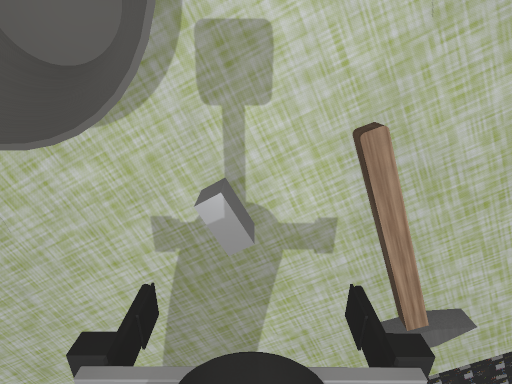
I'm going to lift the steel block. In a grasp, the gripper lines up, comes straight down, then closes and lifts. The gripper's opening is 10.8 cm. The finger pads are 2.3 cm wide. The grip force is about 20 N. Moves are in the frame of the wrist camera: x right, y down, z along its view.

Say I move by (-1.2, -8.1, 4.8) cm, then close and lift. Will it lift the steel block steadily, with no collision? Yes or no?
No
